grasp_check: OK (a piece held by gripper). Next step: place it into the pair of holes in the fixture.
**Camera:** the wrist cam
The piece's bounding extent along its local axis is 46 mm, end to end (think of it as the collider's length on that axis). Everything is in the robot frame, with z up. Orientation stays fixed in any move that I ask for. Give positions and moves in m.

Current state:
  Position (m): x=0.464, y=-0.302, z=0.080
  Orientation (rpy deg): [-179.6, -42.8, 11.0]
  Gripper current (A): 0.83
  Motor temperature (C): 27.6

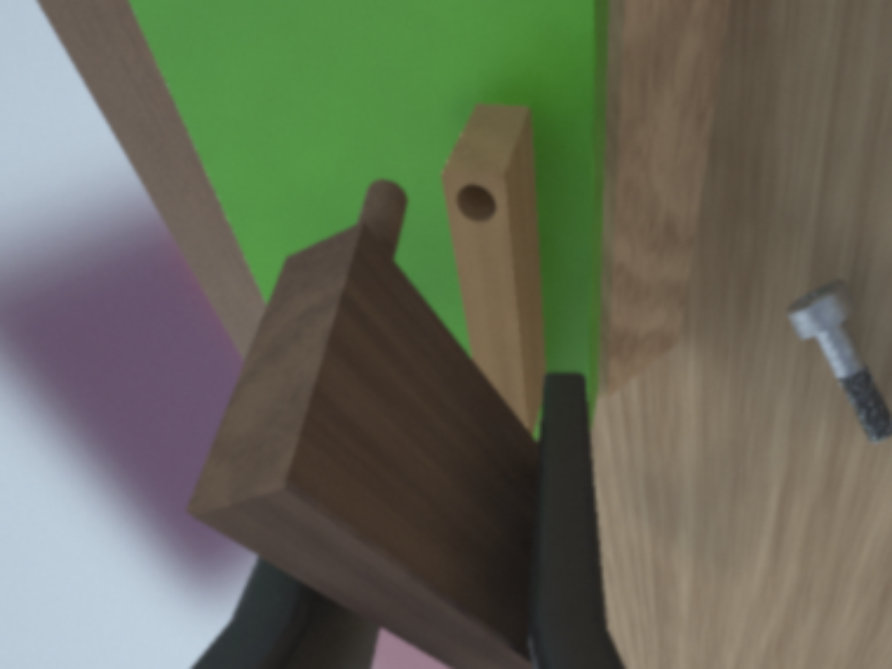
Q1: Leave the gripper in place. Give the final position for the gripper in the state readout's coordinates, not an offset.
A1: x=0.464, y=-0.302, z=0.080
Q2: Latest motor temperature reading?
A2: 27.6 C
